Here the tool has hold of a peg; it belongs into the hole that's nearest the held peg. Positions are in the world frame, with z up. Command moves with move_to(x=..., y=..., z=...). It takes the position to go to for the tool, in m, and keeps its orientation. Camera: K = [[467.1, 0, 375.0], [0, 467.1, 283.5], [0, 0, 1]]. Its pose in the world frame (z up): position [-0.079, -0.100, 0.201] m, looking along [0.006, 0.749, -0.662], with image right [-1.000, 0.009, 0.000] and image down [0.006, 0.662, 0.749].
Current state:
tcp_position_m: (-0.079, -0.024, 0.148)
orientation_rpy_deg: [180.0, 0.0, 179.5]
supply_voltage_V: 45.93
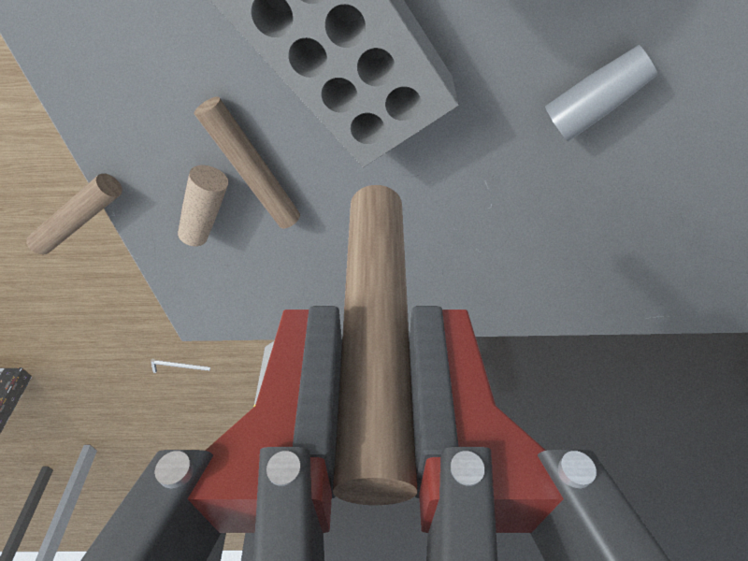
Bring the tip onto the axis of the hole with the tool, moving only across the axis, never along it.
move_to(x=-0.079, y=-0.024, z=0.148)
